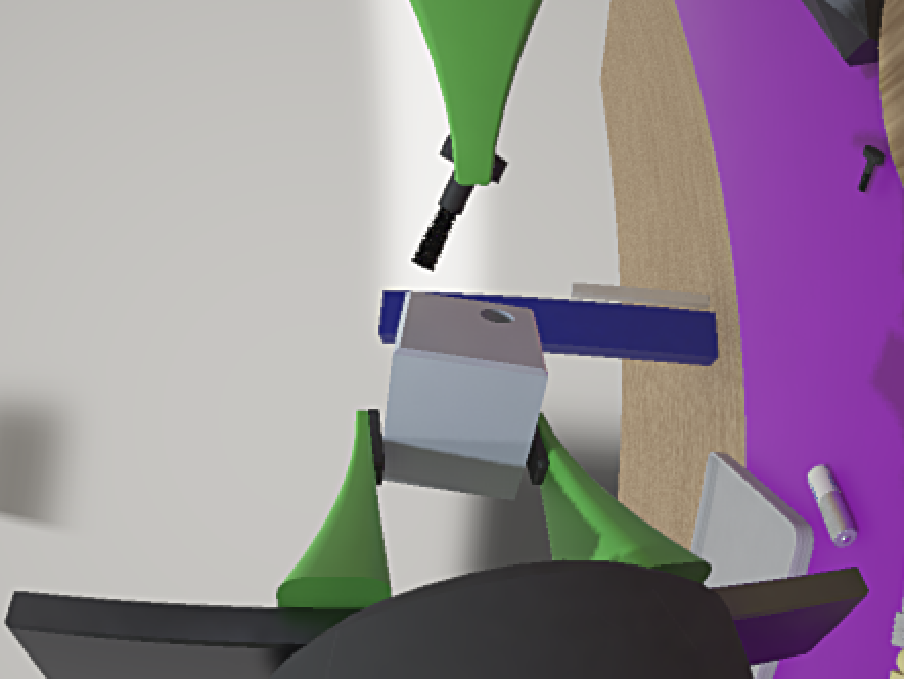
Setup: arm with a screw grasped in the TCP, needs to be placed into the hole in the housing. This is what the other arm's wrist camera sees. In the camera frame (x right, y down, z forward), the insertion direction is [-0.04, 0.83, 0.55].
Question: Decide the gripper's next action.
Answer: Swing the screw's tail end 18° left and 13° towards the camera, pivoting on its tip. Shift the screw 15.1 mm right. Then push it straight in.
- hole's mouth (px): (496, 316)
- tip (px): (422, 265)
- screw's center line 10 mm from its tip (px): (445, 217)
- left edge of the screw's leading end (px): (410, 260)
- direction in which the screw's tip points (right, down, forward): [-0.39, 0.83, 0.40]
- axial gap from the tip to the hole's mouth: 7.4 mm
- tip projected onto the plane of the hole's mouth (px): (417, 302)
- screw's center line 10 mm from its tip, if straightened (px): (427, 214)
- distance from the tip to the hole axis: 15.1 mm
